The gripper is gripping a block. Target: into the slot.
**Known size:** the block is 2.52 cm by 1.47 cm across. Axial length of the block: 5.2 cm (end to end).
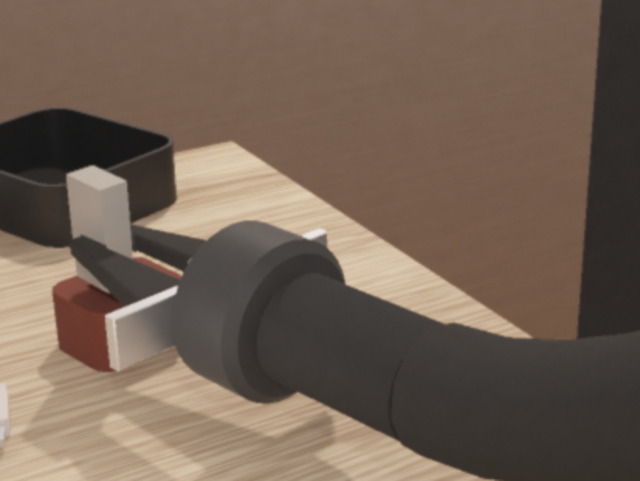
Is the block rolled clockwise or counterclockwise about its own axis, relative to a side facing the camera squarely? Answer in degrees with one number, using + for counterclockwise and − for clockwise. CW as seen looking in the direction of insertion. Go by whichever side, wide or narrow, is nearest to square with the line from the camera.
+34
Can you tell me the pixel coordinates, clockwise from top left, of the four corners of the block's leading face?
(76, 275), (102, 265), (134, 282), (109, 293)
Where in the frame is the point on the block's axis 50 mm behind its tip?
(96, 181)
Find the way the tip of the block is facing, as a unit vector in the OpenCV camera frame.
[-0.01, 0.90, 0.45]
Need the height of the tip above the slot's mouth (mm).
7 mm
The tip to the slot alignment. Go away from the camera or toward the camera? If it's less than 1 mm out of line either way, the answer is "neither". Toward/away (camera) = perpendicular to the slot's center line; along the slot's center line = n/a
away
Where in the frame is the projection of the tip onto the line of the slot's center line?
(114, 276)
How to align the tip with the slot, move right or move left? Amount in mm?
right, 4 mm
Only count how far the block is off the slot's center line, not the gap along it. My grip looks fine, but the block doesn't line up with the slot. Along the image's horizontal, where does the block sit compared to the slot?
To the left of it.
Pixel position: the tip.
(105, 279)
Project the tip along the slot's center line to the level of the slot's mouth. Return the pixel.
(106, 292)
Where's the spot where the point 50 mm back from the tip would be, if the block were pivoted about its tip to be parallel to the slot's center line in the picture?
(95, 179)
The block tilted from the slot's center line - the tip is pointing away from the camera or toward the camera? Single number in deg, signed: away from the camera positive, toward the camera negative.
+2
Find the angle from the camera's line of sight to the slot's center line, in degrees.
64°
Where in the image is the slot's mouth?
(115, 289)
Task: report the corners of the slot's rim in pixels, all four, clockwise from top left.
(85, 286), (112, 275), (145, 292), (118, 303)
